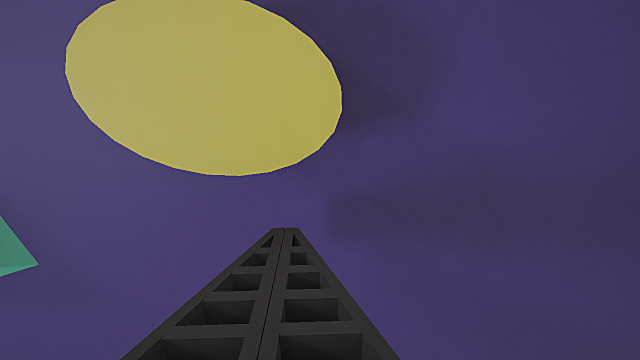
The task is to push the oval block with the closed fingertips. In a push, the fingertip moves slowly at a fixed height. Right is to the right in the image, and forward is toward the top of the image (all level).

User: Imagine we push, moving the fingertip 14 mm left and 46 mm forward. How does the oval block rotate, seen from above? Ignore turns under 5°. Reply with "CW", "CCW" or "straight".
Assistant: straight
